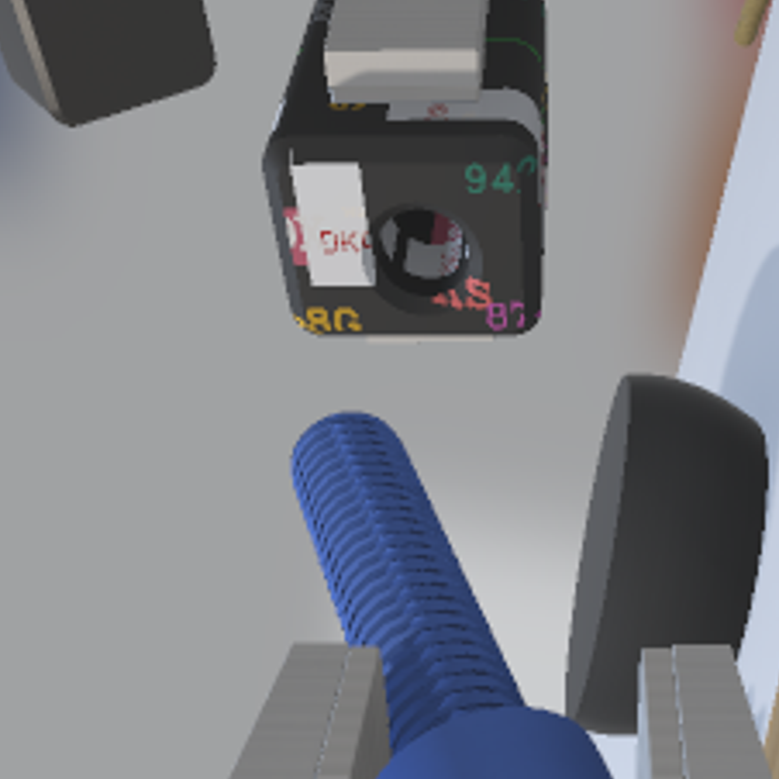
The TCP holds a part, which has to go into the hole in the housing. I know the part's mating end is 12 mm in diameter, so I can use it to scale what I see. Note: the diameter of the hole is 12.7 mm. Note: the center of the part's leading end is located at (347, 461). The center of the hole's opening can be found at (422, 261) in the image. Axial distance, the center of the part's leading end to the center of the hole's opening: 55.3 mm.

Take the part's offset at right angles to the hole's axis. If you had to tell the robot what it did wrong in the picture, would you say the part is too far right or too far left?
I'd say it's too far left.
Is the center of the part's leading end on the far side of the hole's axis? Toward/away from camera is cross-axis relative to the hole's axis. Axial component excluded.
no
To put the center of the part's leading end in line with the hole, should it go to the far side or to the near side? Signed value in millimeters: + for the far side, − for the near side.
9.1
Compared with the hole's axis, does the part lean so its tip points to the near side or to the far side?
far side
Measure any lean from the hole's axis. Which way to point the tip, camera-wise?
Toward the camera.
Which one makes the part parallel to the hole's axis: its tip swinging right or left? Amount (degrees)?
18° right
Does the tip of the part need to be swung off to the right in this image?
Yes.
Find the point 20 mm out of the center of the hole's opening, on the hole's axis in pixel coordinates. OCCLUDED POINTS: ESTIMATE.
(409, 346)
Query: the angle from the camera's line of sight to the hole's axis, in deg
30
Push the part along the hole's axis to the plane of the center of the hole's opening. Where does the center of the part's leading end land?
(398, 189)
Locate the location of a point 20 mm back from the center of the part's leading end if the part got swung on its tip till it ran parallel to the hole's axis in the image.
(320, 601)
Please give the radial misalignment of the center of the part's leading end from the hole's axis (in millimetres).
10.1
